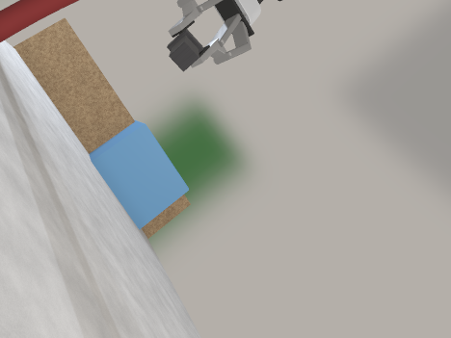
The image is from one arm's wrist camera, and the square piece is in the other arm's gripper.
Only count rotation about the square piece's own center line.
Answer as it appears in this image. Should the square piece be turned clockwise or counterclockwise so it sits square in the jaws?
Clockwise

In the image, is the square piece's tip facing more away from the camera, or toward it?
Toward
